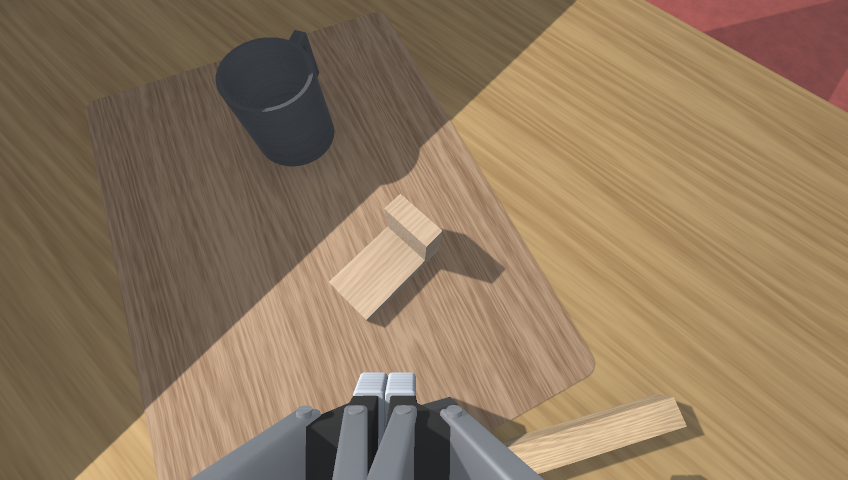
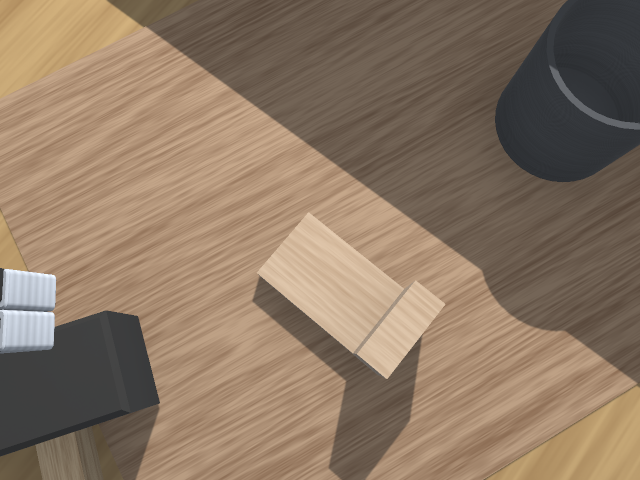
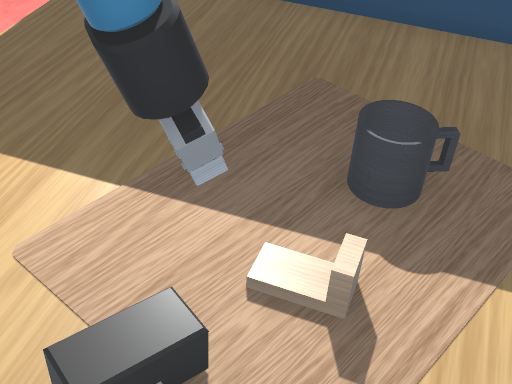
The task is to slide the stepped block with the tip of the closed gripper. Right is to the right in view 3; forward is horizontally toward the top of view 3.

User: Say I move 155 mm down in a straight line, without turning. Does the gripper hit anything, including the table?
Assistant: Yes
